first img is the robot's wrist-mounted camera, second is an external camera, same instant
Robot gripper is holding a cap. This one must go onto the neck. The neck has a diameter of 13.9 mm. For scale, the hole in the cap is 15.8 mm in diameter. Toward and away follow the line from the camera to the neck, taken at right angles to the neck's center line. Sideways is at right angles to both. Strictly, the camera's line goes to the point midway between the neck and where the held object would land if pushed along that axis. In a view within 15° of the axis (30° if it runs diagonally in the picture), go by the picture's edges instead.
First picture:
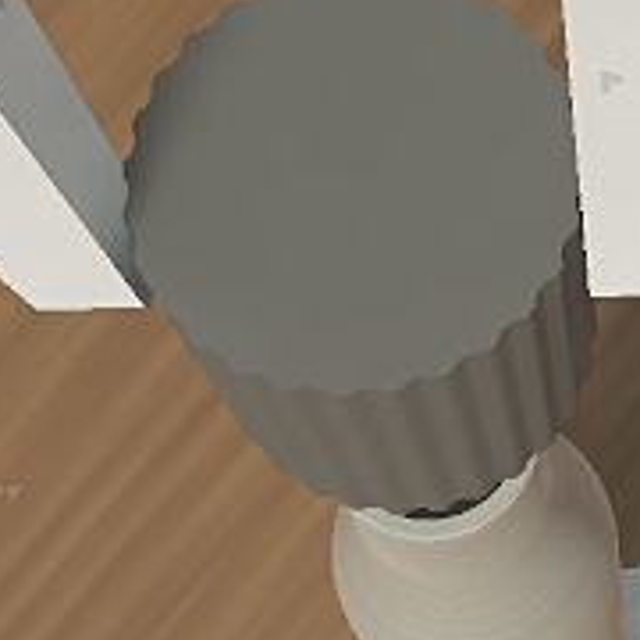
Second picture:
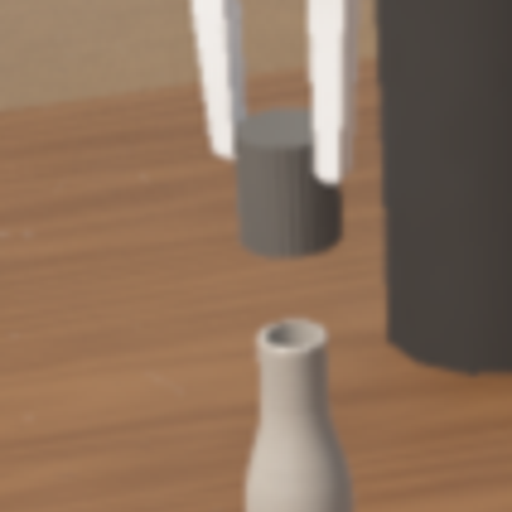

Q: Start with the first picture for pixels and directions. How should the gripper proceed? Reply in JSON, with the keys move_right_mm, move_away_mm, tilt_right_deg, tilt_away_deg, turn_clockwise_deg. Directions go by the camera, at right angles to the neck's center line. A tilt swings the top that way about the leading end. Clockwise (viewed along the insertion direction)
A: {"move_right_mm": -0.8, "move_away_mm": 0.2, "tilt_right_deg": 0, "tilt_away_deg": 0, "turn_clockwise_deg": 0}
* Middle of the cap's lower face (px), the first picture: [407, 327]
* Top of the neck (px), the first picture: [431, 431]
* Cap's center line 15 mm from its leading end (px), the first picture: [375, 232]
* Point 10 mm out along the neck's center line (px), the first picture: [414, 388]
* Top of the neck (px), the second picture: [292, 335]
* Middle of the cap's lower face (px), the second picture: [291, 237]
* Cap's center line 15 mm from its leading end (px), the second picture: [287, 166]
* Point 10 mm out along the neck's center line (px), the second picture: [290, 290]
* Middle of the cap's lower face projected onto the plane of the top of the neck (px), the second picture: [295, 336]
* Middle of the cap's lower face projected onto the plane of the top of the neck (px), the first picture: [444, 430]
